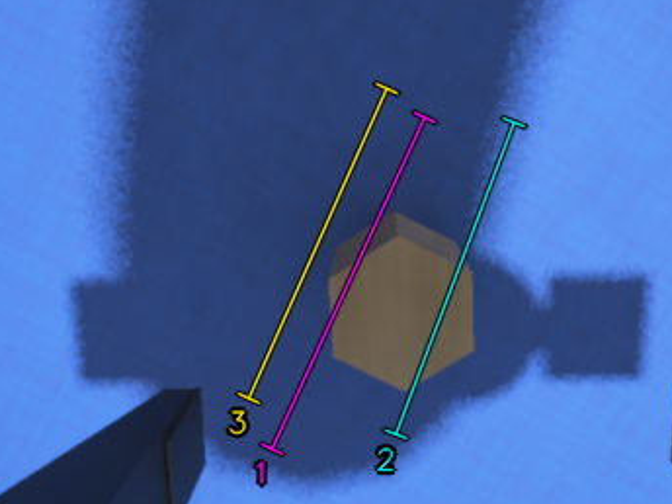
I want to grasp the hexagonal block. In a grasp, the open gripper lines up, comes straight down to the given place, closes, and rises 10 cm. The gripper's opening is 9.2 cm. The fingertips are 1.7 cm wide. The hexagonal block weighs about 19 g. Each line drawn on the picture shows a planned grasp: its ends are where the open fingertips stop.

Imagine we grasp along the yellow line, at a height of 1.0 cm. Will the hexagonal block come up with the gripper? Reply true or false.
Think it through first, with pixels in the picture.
Open fingertips: (248, 398) and (386, 88)
Way in: clear.
The fingers overlap it by 2.2 cm from their tips.
They meet a corner or a slope.
That's too steep for friction to hold.
Answer: false
